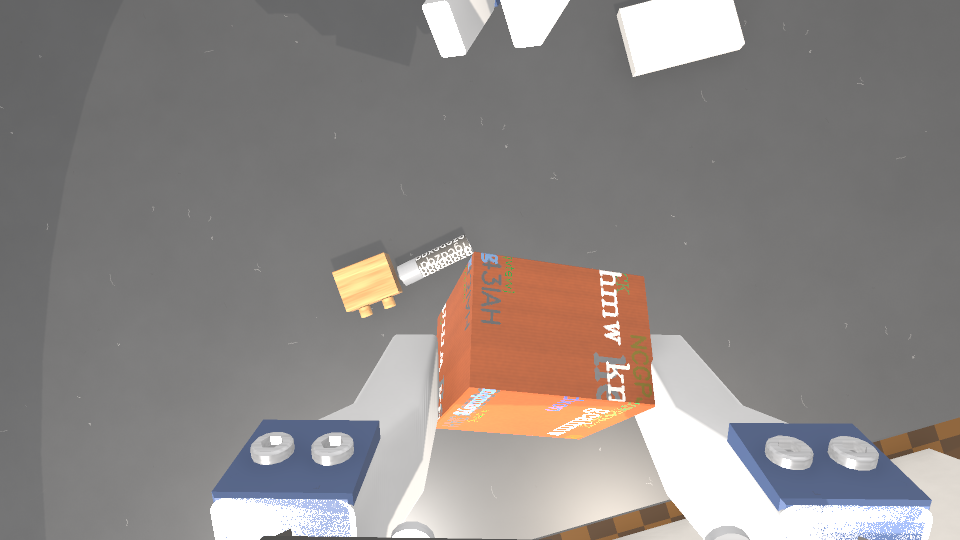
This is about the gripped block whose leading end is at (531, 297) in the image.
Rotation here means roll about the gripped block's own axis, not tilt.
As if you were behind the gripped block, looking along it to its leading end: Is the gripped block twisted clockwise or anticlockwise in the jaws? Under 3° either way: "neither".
clockwise
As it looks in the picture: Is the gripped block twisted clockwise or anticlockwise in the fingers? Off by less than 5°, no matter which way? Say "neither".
clockwise
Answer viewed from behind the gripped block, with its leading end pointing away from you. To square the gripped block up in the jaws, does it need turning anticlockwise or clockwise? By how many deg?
anticlockwise, 17°
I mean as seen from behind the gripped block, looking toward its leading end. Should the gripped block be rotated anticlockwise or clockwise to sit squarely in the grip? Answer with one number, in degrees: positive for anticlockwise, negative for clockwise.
17
